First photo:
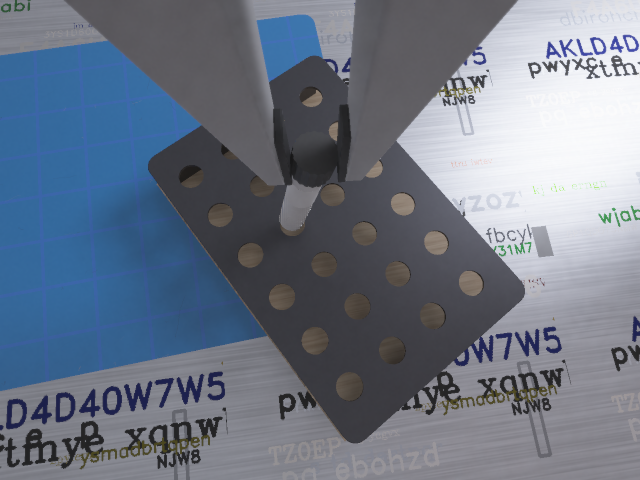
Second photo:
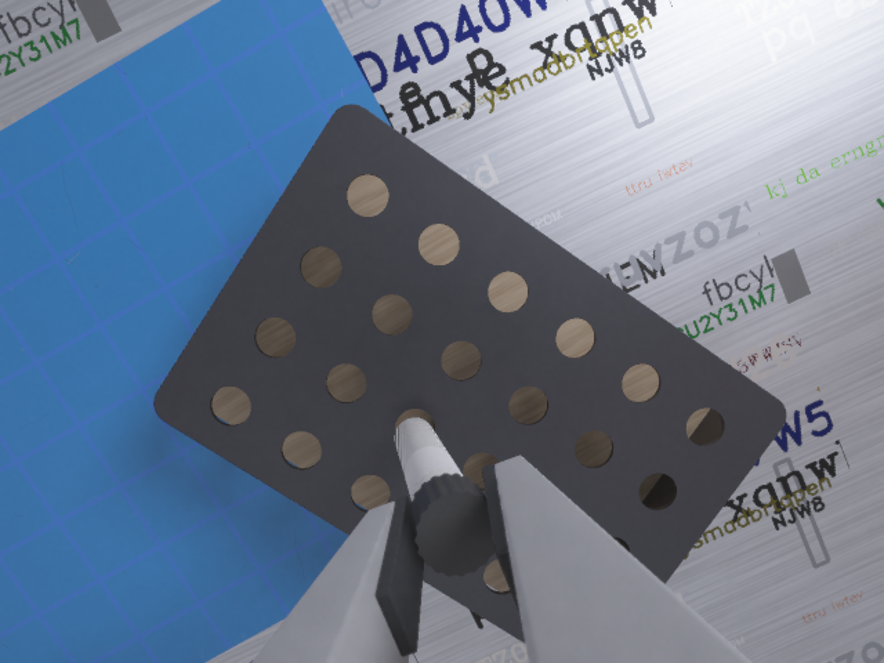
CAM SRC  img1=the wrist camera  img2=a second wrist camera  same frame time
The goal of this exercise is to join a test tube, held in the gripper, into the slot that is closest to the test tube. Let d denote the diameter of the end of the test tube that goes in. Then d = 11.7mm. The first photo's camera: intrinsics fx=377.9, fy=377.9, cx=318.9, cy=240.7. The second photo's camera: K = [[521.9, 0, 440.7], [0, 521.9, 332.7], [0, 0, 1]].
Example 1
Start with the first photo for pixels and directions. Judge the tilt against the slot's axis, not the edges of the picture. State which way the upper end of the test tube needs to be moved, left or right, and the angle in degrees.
Left, 8 degrees

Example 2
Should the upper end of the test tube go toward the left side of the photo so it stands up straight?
Yes
